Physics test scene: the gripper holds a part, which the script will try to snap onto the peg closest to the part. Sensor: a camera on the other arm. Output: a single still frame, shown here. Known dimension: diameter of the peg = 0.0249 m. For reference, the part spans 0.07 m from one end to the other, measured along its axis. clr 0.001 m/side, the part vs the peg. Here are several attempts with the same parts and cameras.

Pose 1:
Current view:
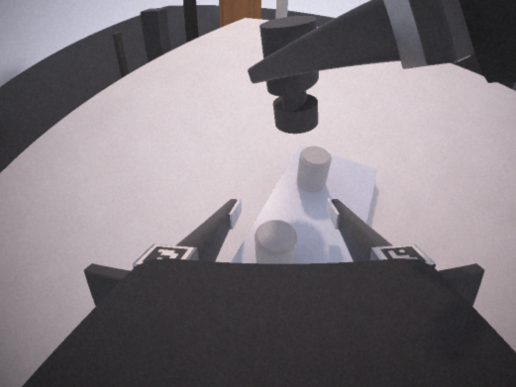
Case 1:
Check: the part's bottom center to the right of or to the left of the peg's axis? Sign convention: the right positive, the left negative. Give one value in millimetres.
-17.2

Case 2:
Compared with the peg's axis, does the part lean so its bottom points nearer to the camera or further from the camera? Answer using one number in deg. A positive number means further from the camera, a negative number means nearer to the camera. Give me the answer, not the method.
-3.5
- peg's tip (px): (316, 154)

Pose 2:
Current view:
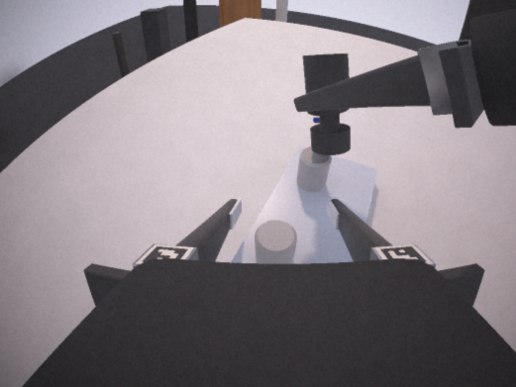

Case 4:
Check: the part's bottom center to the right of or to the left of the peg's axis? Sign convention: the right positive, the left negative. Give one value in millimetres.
10.1

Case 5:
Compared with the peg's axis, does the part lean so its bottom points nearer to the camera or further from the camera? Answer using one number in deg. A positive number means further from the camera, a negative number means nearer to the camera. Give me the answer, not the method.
-17.4
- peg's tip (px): (316, 154)

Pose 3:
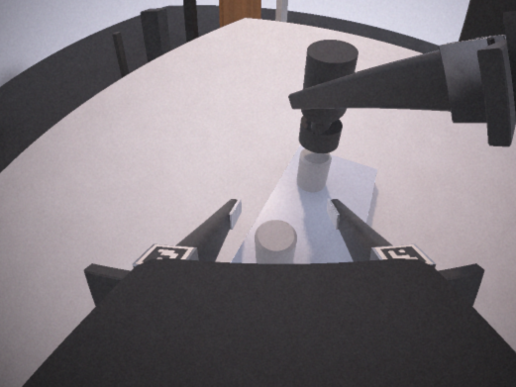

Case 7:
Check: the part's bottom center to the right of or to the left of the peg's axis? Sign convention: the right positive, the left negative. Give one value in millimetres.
0.0

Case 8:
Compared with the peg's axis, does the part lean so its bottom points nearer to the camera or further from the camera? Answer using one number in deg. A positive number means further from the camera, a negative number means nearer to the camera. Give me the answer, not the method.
0.0
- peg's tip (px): (316, 154)

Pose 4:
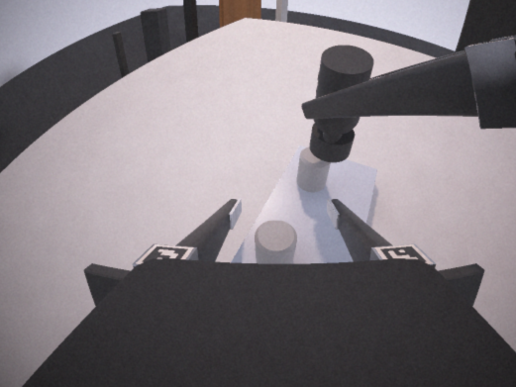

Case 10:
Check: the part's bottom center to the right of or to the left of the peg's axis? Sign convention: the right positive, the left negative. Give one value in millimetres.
9.0

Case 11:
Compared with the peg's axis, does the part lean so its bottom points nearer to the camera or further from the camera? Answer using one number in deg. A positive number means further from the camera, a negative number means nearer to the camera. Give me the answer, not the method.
1.6
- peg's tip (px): (316, 154)

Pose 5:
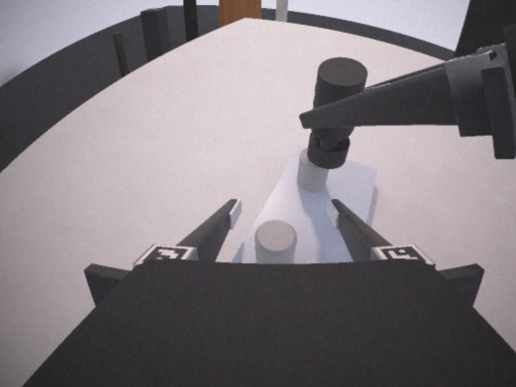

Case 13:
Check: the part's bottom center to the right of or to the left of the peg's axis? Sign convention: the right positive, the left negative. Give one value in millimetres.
7.9

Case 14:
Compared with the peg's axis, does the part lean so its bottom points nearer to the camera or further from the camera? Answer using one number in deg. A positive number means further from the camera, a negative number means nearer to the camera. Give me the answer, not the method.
0.0
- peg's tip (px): (316, 154)
